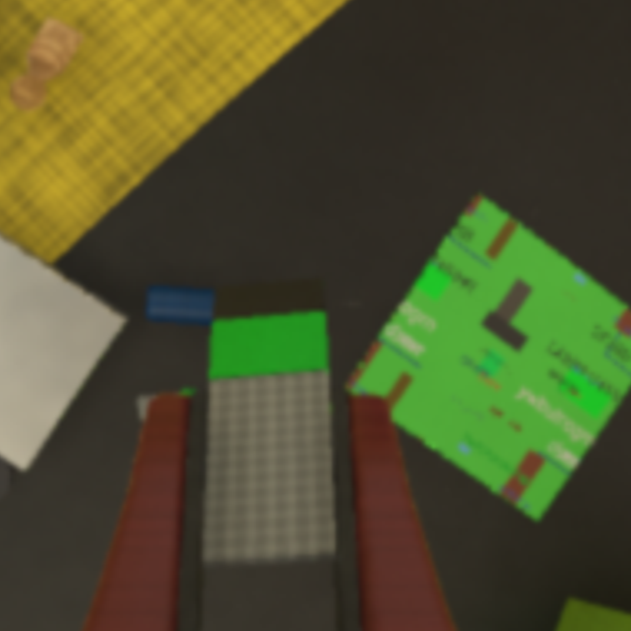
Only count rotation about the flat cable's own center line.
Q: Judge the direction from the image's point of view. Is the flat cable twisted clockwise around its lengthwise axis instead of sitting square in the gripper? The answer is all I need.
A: No
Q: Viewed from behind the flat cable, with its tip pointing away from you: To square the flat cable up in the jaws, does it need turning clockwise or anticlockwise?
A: Clockwise
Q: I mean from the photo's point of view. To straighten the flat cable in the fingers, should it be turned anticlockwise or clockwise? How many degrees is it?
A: Clockwise, 6.7°
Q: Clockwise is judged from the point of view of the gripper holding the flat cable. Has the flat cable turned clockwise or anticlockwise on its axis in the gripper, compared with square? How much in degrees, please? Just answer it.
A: Anticlockwise, 6.7°
